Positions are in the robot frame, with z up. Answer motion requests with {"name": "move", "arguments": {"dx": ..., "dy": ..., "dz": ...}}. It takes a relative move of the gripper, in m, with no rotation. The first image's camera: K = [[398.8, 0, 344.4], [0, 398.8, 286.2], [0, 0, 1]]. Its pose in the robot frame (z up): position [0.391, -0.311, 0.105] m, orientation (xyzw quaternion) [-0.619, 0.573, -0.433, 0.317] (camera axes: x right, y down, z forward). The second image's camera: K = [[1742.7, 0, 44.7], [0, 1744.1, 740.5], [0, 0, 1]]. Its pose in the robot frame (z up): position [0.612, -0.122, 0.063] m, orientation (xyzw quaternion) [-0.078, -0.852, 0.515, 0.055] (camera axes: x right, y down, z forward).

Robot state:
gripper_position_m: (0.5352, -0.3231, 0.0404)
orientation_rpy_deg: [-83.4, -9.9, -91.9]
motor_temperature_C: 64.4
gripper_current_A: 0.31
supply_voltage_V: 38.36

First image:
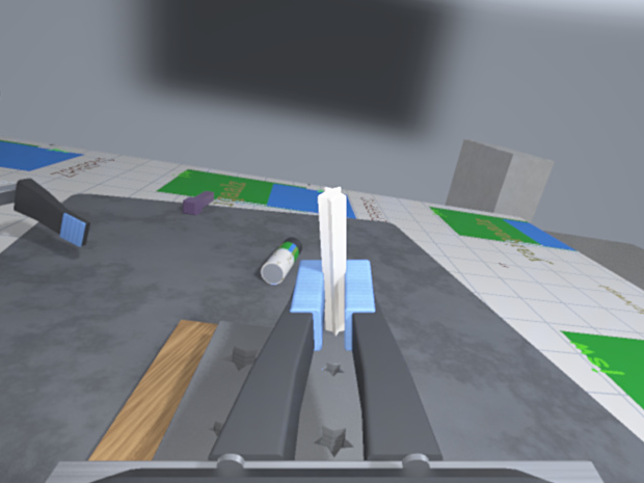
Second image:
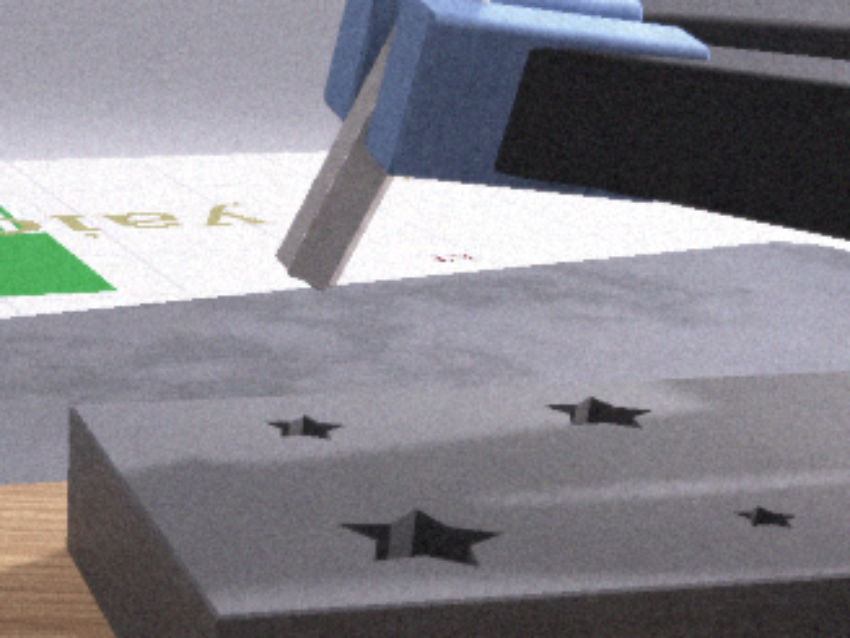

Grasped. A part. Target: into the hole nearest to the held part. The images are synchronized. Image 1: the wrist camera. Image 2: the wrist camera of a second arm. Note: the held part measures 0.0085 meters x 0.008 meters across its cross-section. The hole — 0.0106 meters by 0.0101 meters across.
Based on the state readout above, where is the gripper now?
(0.5352, -0.3231, 0.0404)

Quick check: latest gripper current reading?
0.31 A

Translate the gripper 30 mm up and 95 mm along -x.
{"name": "move", "arguments": {"dx": -0.0950, "dy": 0.0000, "dz": 0.0300}}
